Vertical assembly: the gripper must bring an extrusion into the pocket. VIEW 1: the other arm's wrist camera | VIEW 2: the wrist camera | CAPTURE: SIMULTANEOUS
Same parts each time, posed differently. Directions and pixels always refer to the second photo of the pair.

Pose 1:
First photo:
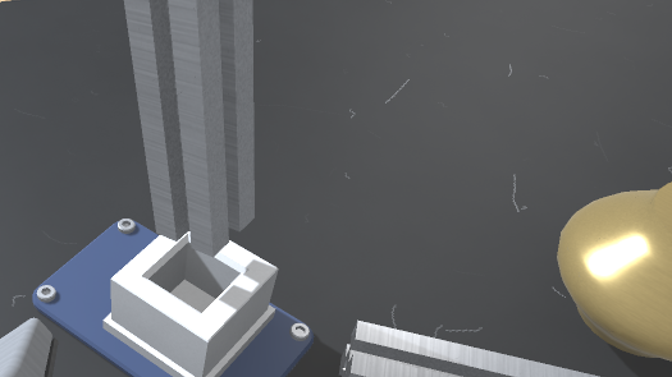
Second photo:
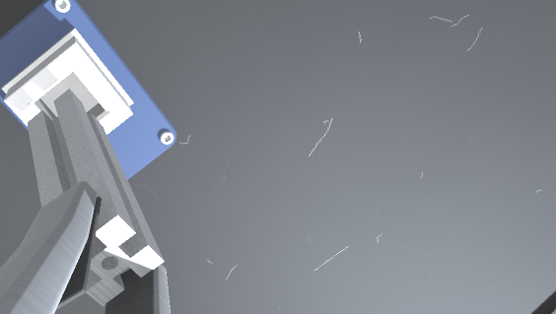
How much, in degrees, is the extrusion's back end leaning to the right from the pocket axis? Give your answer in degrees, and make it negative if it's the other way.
6
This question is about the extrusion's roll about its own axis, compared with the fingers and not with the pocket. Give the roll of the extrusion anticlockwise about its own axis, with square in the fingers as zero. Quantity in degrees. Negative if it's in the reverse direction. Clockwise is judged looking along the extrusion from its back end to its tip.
0
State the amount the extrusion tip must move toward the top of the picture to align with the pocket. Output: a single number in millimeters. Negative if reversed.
1.8
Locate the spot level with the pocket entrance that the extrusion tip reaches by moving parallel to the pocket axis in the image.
(65, 112)

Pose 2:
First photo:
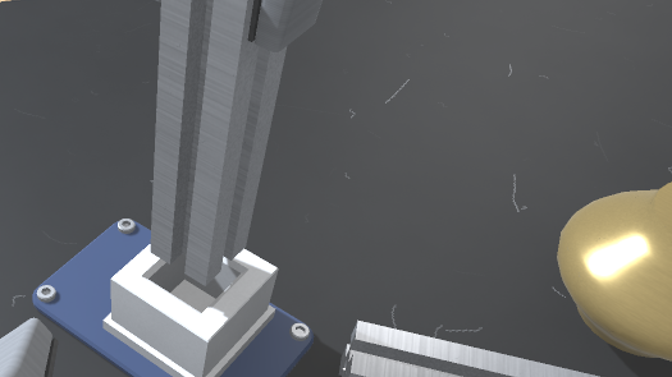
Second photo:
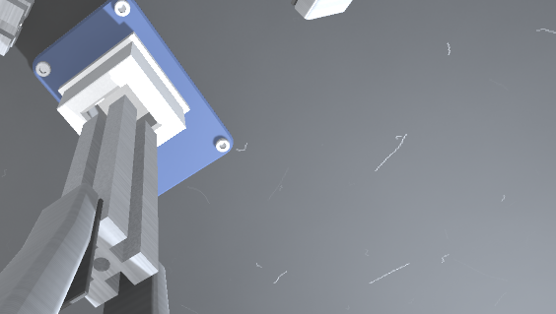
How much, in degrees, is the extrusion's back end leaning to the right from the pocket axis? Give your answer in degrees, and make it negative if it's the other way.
0
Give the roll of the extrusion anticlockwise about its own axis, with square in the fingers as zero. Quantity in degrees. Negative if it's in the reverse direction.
0
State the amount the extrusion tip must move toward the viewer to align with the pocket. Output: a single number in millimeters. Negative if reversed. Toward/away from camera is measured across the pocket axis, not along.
0.0
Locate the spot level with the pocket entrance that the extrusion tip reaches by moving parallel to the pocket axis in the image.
(121, 119)

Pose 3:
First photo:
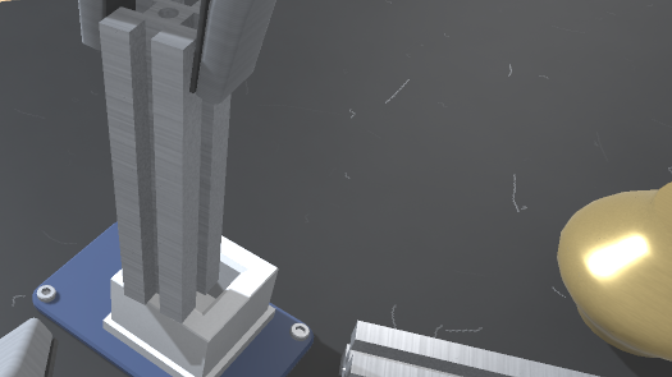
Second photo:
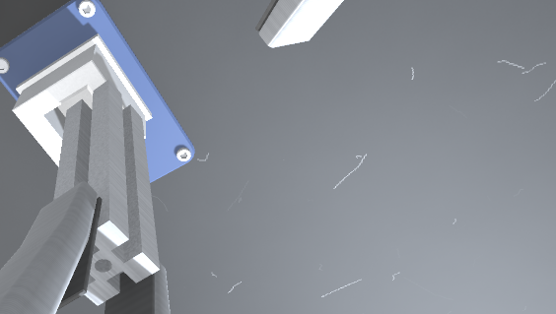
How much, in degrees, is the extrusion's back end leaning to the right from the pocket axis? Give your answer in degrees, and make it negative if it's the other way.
3
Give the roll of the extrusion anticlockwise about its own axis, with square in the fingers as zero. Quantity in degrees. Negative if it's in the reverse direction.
0
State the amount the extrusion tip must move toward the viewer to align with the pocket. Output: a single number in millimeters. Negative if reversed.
-7.5
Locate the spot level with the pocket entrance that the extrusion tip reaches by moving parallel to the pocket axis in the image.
(105, 111)
